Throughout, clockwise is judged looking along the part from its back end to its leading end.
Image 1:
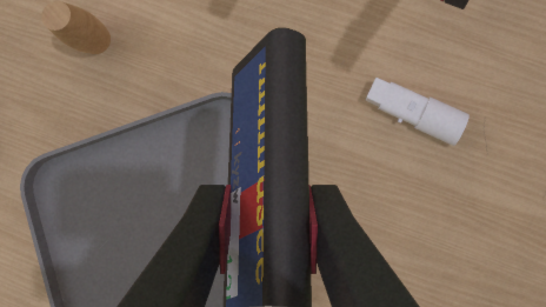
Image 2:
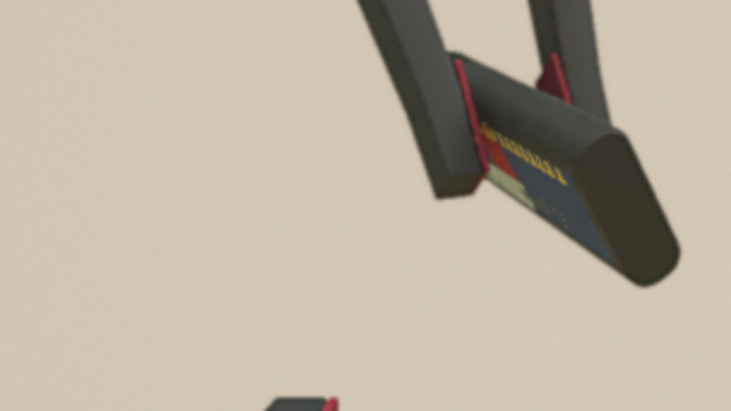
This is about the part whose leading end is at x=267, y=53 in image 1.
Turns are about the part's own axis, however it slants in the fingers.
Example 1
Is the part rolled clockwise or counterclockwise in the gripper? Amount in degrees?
28° clockwise
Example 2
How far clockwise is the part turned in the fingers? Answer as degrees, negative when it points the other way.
28
